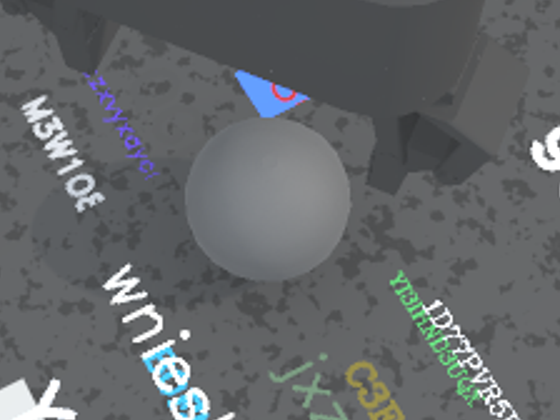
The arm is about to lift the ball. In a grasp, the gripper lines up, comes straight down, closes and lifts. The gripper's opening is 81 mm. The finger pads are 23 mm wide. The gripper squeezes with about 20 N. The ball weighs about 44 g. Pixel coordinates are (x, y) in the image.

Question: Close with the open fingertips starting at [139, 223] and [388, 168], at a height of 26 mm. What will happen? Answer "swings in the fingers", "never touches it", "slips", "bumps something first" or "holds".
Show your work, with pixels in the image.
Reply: Way in: clear.
The fingers overlap it by 26 mm from their tips.
Width at the pads: 51 mm
Once gripped, the pads press on it head-on.
Weight: about 44 g
Center of mass: [267, 199], 1 mm horizontally from the middle of where it's gripped
The pads can hold that.
Answer: holds
